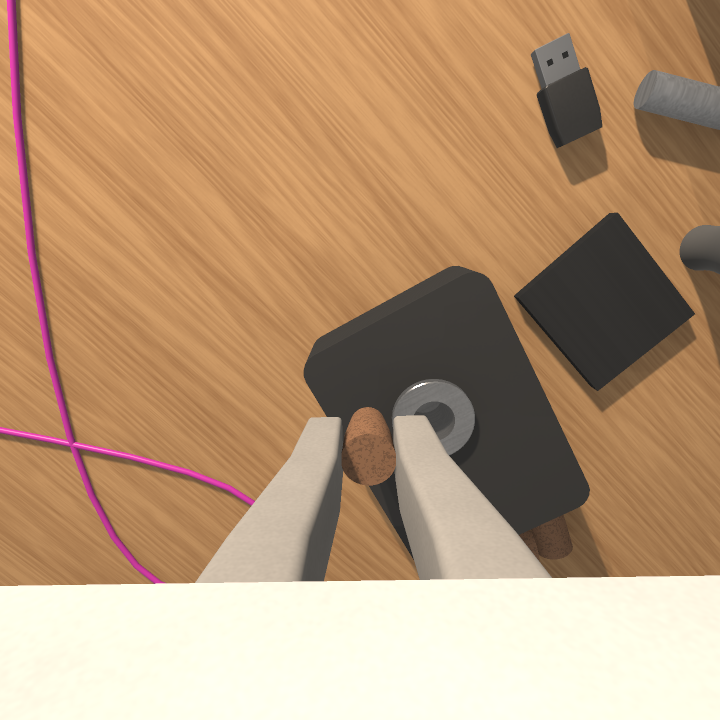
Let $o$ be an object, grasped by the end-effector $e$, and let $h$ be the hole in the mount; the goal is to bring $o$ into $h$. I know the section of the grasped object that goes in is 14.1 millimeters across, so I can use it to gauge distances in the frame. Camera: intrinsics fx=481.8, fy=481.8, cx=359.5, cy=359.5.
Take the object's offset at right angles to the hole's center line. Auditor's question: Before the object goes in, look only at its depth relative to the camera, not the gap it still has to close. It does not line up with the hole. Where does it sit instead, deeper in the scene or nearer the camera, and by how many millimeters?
Nearer the camera, 7.0 mm
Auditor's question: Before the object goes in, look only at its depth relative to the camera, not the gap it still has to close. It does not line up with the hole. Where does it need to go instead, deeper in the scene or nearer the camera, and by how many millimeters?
Deeper in the scene, 7.0 mm
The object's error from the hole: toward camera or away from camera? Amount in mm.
Toward camera, 7.0 mm.
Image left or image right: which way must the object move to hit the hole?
Image right
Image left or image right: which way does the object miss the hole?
Image left
